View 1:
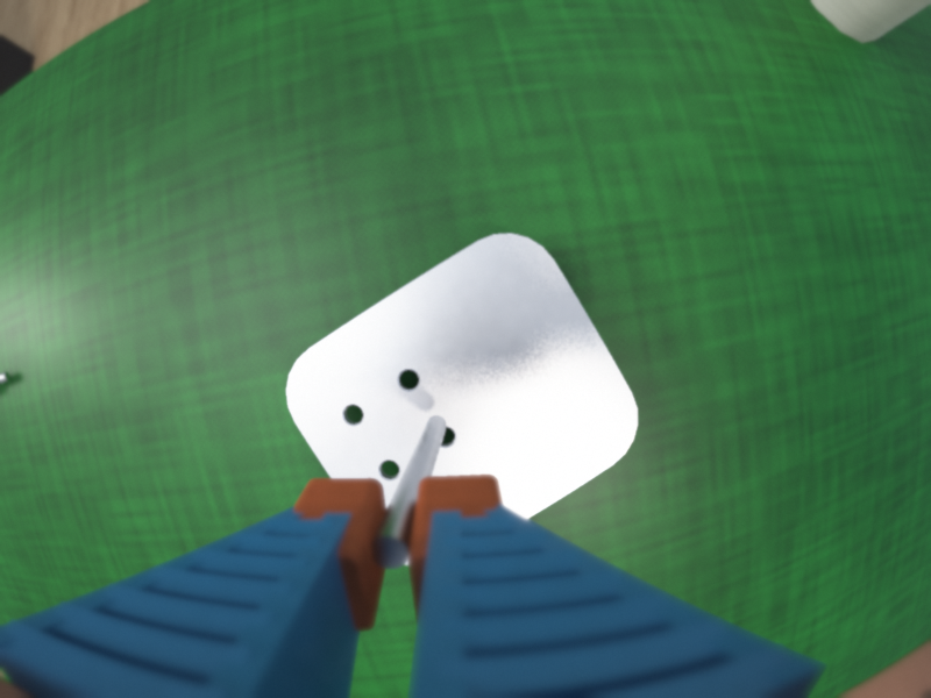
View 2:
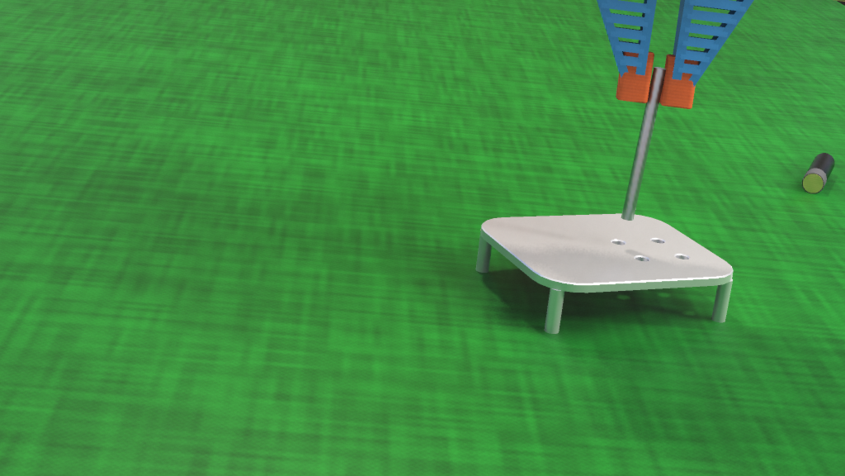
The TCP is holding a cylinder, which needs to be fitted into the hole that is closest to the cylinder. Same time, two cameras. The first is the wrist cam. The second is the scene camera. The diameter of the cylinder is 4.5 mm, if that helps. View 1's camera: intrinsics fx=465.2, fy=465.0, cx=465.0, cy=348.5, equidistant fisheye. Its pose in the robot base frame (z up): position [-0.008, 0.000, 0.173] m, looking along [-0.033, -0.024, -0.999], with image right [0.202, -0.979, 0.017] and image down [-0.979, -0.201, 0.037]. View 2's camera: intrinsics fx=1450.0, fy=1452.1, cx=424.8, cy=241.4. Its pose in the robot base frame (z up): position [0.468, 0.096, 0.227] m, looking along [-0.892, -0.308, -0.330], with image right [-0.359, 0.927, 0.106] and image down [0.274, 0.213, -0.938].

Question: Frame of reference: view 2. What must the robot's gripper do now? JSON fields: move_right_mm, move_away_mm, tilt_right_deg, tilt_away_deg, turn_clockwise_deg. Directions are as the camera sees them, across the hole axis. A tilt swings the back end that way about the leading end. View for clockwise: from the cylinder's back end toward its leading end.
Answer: {"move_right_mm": -1.7, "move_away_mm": 5.4, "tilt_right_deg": -3, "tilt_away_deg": -4, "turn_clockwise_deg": 0}
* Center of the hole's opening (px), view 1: (445, 437)
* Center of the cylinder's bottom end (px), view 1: (436, 424)
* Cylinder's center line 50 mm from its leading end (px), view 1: (397, 529)
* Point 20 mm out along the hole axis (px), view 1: (442, 458)
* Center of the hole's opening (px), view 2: (618, 242)
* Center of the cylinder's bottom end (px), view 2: (627, 218)
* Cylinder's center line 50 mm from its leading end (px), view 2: (656, 84)
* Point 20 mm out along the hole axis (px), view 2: (626, 190)
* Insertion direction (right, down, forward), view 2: [-0.11, 0.94, 0.33]
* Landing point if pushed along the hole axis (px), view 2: (622, 247)
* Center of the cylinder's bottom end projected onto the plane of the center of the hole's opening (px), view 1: (438, 416)
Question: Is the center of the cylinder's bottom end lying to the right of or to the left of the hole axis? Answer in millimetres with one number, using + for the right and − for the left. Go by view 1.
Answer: -1.6
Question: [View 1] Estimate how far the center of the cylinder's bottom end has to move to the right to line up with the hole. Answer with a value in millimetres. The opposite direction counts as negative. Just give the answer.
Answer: 1.6
